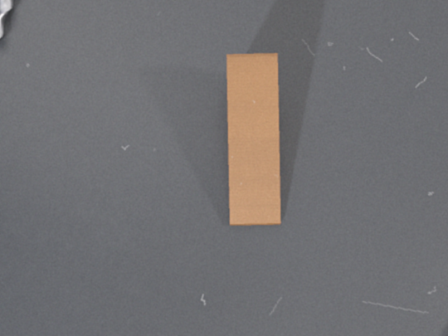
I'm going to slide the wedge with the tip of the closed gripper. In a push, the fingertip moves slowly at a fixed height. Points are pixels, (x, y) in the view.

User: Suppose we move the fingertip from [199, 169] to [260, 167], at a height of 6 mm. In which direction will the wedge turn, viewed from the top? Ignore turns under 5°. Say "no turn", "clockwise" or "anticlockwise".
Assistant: anticlockwise
